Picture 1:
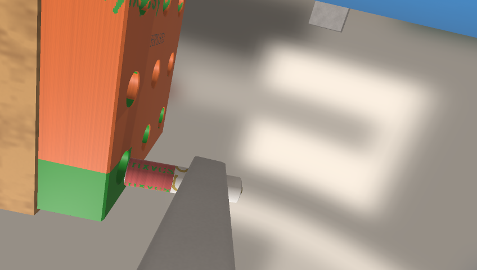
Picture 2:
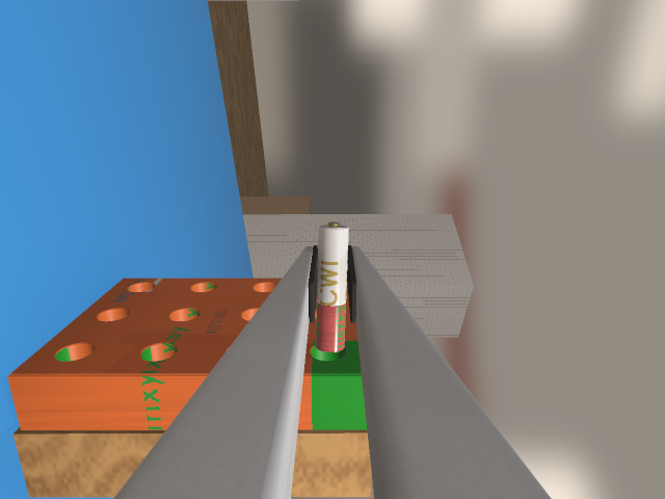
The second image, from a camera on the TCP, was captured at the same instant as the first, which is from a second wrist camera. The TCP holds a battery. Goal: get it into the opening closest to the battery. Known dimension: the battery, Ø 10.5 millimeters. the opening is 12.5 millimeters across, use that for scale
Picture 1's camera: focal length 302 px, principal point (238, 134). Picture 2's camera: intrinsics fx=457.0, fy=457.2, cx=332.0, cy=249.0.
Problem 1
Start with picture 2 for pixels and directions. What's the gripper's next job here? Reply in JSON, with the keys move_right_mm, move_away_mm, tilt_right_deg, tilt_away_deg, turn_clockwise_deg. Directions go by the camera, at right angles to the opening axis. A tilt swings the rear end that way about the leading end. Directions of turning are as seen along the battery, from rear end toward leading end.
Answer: {"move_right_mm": -0.8, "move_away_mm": 0.6, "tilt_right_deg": -2, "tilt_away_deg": -9, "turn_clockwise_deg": 0}
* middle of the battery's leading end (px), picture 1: (127, 171)
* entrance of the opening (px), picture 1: (123, 167)
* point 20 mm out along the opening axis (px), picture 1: (175, 179)
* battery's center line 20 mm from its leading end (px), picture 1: (180, 180)
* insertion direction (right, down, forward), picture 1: [-0.97, -0.23, -0.09]
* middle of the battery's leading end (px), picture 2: (329, 347)
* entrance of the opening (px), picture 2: (327, 351)
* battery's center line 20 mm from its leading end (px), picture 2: (331, 293)
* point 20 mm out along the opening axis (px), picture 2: (327, 300)
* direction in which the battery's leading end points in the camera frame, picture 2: [-0.03, 0.99, 0.16]
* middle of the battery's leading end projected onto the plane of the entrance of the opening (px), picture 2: (329, 352)
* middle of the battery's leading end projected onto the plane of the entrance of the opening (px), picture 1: (122, 170)
